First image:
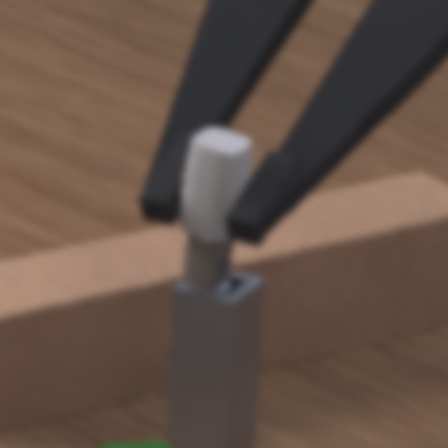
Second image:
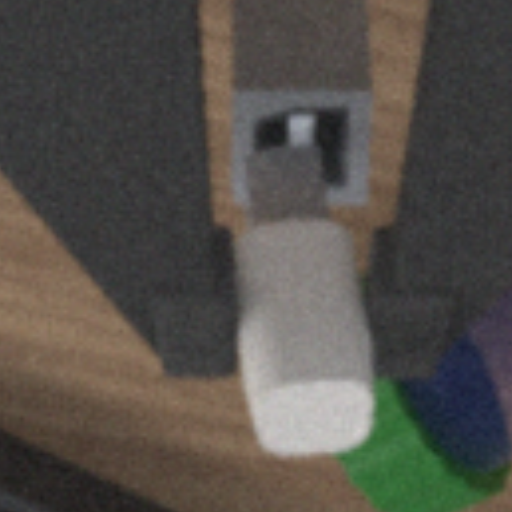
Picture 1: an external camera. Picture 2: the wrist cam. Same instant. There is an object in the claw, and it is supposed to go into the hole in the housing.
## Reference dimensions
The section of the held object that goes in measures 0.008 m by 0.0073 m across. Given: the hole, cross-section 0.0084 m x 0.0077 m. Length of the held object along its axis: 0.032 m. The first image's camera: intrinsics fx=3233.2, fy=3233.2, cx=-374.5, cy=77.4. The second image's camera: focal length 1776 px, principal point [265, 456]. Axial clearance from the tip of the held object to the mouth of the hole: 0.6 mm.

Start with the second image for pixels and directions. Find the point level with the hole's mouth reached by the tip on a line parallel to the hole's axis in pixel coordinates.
[280, 171]
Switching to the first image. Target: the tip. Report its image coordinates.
[203, 283]
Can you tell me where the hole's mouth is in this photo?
[219, 283]
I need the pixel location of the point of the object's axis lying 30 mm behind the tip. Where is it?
[221, 149]
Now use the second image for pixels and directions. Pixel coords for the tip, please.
[280, 175]
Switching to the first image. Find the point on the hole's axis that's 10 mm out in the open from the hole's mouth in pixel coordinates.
[221, 237]
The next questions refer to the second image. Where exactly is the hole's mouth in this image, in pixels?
[301, 148]
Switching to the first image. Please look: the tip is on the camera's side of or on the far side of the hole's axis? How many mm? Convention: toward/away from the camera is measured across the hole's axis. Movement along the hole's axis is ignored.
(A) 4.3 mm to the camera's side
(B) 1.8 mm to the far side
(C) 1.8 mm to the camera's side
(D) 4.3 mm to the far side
C
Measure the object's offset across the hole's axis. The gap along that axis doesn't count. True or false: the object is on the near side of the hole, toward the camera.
True
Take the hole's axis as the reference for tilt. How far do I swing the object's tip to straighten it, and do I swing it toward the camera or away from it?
4°, toward the camera
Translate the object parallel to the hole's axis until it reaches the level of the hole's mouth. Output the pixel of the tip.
[203, 285]
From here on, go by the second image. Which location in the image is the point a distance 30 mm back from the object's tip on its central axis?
[312, 402]
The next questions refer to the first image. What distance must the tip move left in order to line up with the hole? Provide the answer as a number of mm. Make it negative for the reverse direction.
-3.1
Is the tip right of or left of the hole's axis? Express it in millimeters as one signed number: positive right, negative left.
-3.1
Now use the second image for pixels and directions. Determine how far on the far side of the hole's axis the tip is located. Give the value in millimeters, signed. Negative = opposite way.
2.9
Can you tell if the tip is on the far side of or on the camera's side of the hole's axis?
far side
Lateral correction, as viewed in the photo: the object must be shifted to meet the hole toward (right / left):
Right
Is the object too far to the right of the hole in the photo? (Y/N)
N
